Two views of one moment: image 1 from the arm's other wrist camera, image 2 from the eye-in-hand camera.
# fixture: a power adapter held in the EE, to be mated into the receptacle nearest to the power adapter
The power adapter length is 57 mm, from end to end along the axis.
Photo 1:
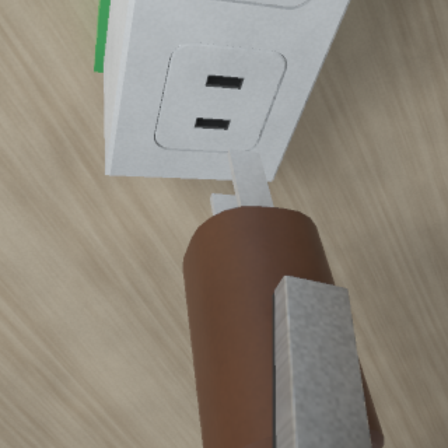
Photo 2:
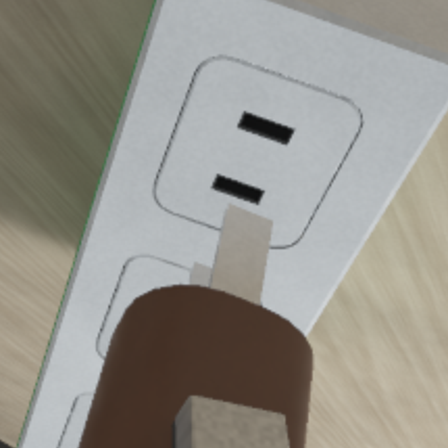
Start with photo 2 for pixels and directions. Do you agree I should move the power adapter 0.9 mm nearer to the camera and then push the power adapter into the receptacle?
Not yet. That move goes the wrong way. Swing the power adapter's back end 3° nearer to the camera, pivoting on its tip. Twist it 4° anticlockwise, as seen from its back end. Move the power adapter 0.9 mm further from the camera. Then slide it straight in.
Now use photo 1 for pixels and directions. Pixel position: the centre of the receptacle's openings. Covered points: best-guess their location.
(218, 103)
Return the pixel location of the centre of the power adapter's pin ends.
(233, 174)
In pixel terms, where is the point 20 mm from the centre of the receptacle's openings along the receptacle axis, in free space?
(231, 170)
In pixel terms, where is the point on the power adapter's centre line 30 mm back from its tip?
(260, 301)
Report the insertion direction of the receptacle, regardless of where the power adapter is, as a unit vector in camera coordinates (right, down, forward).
[-0.17, -0.73, 0.66]
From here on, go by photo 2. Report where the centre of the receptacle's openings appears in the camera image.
(251, 159)
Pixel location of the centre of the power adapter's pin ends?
(231, 243)
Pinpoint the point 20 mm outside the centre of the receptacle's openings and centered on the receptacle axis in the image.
(233, 247)
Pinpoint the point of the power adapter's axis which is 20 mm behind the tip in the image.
(207, 360)
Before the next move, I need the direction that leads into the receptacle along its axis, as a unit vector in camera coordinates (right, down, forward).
[0.21, -0.64, 0.74]
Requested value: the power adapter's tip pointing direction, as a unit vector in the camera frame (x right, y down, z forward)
[0.21, -0.68, 0.70]
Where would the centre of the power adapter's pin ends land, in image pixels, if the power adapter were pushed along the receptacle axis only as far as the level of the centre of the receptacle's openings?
(249, 154)
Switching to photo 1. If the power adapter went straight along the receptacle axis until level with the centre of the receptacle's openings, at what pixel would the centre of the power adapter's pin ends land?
(220, 106)
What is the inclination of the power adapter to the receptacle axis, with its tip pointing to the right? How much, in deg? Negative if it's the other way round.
-1
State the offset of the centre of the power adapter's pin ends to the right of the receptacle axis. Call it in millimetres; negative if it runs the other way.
+0.2
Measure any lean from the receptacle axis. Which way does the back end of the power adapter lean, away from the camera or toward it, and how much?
Toward the camera, 3 degrees.
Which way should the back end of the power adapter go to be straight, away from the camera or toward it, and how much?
Away from the camera, 3 degrees.
